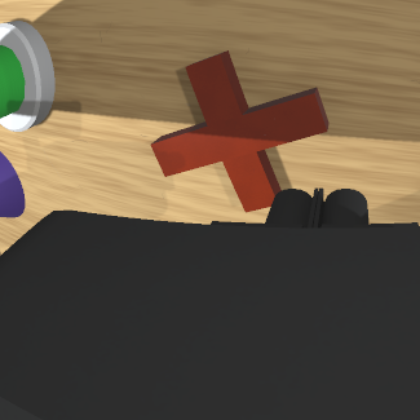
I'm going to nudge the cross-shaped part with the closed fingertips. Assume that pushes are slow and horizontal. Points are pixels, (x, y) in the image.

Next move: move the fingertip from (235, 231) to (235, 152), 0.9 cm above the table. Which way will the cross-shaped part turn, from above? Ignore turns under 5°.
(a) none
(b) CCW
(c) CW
b
